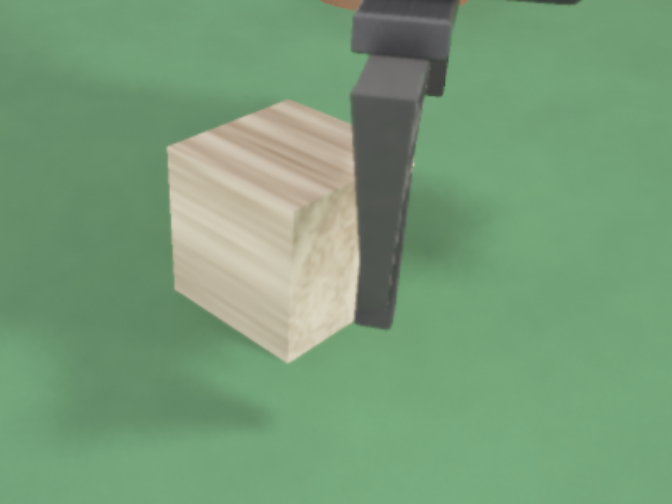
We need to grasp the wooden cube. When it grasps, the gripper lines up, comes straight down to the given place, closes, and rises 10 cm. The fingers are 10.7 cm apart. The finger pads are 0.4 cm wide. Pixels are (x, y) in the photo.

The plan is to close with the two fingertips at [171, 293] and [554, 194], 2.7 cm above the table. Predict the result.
It slips out as the fingers close.
